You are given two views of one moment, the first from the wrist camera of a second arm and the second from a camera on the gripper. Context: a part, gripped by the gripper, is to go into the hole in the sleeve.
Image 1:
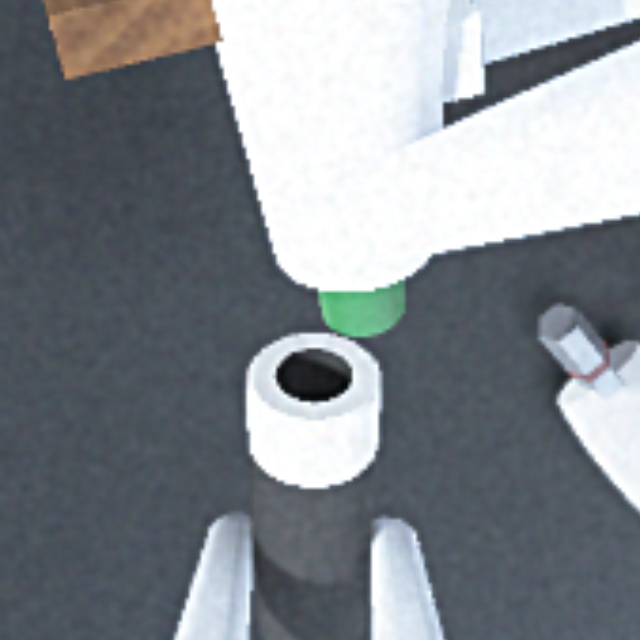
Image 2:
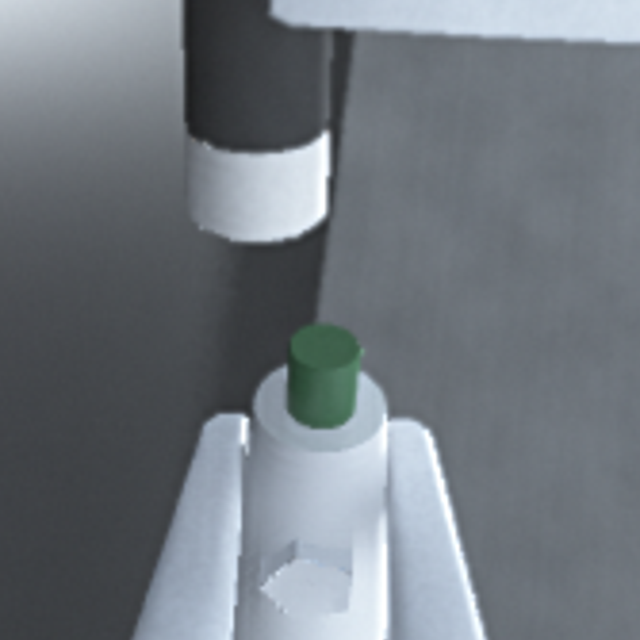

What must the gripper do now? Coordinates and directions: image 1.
Swing the part's tail end 7° right, pivoting on its tip. Move the part 3.9 mm left and 5.3 mm farther from the camera. Then guide it straight in.
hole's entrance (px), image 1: [314, 374]
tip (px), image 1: [363, 310]
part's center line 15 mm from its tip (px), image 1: [345, 150]
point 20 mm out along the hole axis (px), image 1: [316, 188]
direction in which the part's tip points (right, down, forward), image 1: [0.13, 0.75, 0.65]
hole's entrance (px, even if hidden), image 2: [256, 209]
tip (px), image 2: [325, 346]
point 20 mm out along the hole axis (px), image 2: [255, 399]
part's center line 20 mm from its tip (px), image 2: [313, 501]
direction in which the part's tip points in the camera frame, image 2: [0.04, -0.82, -0.57]
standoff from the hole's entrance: 12.3 mm
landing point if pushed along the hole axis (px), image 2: [329, 224]
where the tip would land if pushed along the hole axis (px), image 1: [358, 420]
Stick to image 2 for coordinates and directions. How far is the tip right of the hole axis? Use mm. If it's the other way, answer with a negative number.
6.2
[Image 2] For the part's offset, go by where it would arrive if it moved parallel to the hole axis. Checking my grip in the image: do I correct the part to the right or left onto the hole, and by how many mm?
Left, 6.2 mm
